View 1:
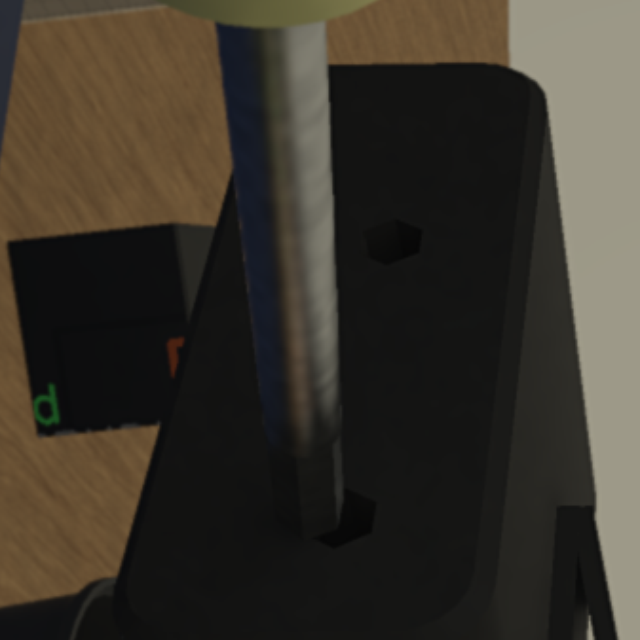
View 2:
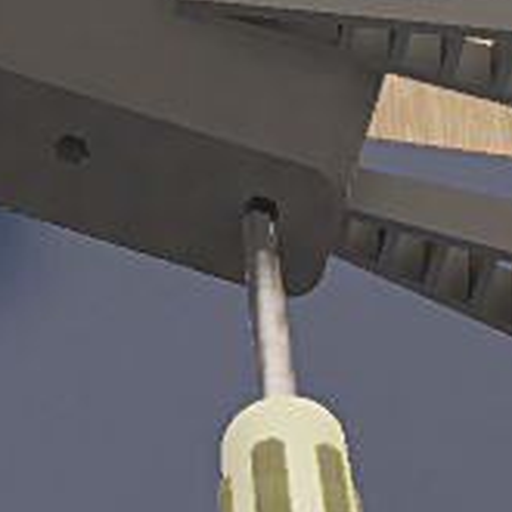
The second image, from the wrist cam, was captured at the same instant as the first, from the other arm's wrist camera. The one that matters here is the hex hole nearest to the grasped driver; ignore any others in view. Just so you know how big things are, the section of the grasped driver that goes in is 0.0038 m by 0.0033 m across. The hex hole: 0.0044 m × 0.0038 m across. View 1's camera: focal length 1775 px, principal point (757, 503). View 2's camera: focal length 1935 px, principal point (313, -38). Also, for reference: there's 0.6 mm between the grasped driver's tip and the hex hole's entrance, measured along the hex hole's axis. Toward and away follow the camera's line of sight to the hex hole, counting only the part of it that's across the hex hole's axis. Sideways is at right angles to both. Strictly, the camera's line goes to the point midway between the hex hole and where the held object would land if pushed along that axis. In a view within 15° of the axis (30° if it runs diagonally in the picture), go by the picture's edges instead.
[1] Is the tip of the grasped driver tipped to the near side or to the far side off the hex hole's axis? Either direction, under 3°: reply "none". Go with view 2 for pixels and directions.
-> far side
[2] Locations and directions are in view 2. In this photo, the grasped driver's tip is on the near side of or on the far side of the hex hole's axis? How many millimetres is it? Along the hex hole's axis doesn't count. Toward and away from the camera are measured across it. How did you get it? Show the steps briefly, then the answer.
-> View 2: tip at (257, 223), hex hole at (261, 210)
View 1: tip at (310, 511), hex hole at (339, 517)
Let g be the gap along the axis, d the offset away from view 2's camera, and s the offset to the right in view 2
s ≈ 0.1 mm
In view 2 it looks 1.6 mm out along the axis: 0.59 g + 0.81 d = 1.6
In view 1 it looks -1.4 mm across the axis (right is positive): -0.91 d - 0.41 s = -1.4
Solving: g = 0.7 mm, d = 1.5 mm
So: far side, 1.5 mm
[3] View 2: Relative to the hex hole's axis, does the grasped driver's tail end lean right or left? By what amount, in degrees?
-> right, 12°
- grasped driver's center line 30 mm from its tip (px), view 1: (283, 184)
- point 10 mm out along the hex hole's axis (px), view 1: (302, 393)
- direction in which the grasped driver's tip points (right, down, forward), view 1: [-0.19, 0.45, 0.88]
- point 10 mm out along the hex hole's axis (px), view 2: (242, 261)
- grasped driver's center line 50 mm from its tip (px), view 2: (286, 475)
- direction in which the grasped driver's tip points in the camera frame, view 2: [-0.08, -0.33, 0.94]
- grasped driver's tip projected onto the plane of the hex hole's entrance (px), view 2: (258, 221)
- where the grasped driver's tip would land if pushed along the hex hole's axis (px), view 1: (312, 517)
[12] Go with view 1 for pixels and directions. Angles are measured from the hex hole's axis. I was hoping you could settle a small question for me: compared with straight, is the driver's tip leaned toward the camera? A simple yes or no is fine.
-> No
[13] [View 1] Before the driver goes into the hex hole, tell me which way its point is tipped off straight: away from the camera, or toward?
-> Away
